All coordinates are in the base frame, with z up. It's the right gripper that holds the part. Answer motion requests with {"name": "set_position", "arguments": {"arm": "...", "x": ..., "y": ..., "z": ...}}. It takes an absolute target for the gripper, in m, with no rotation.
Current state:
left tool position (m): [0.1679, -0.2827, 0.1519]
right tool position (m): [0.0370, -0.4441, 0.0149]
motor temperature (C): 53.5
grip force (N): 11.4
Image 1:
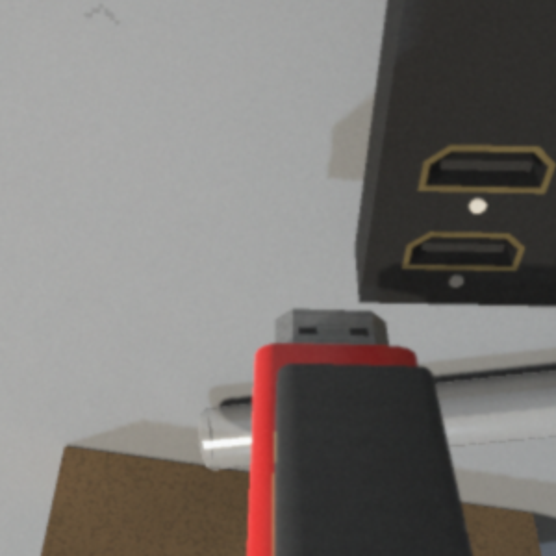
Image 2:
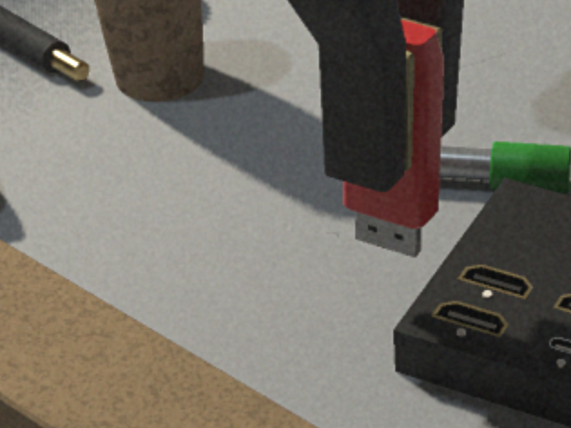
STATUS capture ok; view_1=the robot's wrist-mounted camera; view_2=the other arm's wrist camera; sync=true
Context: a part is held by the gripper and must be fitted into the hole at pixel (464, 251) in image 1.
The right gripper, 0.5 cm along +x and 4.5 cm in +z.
{"name": "set_position", "arguments": {"arm": "right", "x": 0.0420, "y": -0.4441, "z": 0.0599}}
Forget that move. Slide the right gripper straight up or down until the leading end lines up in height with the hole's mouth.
{"name": "set_position", "arguments": {"arm": "right", "x": 0.0370, "y": -0.4441, "z": 0.0012}}
